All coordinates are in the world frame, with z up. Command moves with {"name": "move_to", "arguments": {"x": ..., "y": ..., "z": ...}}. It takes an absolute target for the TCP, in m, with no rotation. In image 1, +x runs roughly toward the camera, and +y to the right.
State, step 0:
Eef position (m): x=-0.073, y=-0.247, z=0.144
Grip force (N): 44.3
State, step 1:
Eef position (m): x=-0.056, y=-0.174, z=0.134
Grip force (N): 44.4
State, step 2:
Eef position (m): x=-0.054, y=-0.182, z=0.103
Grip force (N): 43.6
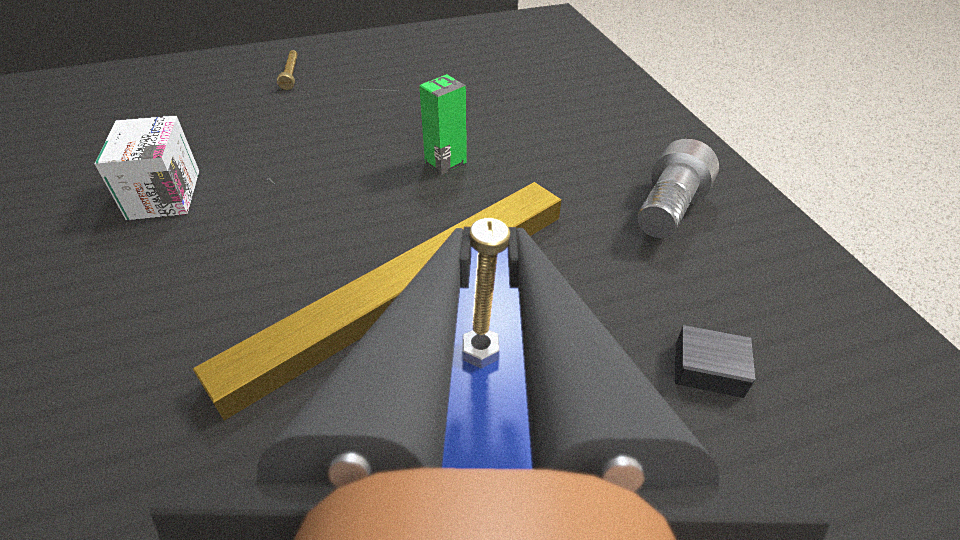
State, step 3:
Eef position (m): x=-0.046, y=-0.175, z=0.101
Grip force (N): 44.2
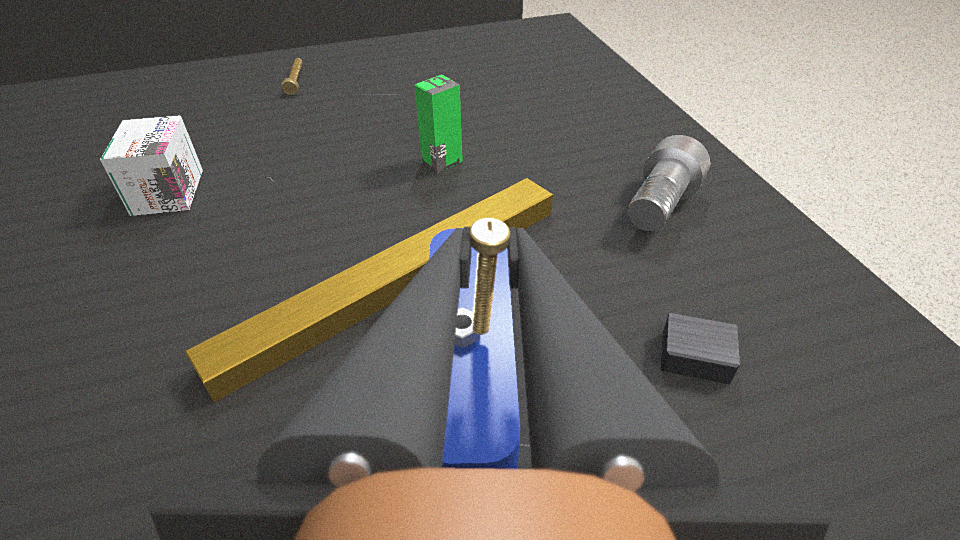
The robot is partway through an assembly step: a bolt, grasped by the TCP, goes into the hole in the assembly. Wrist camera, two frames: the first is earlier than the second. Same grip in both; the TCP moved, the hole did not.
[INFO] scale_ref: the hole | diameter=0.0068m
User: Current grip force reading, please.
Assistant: 44.2 N
